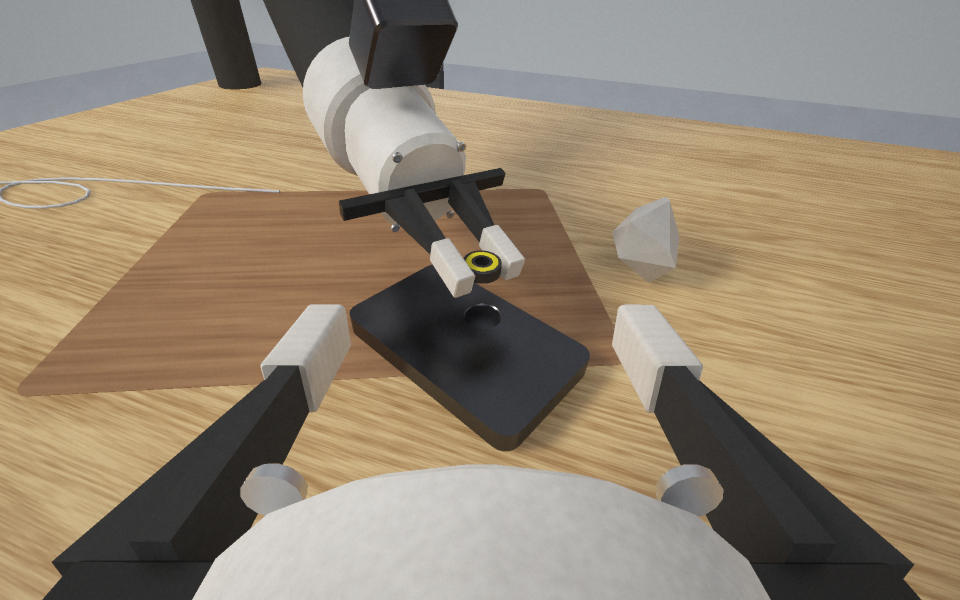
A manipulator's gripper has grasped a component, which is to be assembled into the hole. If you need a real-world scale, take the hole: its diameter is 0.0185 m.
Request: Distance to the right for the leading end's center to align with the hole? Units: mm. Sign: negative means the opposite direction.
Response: 1.6

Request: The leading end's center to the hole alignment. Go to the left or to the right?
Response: Right

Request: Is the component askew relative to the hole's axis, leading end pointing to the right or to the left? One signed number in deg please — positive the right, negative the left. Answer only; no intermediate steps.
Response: -1

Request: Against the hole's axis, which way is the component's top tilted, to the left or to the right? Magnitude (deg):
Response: 1° right

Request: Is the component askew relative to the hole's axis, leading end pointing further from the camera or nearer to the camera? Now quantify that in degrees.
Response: 2° further

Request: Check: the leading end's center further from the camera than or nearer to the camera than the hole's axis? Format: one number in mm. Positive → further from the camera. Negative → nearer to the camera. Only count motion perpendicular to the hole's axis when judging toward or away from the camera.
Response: -3.8

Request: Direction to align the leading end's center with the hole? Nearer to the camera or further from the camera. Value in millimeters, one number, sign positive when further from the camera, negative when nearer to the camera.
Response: 3.8
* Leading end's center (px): [481, 271]
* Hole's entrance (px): [482, 315]
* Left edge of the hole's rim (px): [464, 315]
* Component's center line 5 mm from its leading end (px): [482, 262]
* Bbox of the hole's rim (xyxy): [464, 304, 500, 328]
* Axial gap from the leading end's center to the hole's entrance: 30.5 mm
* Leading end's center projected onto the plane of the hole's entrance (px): [479, 320]
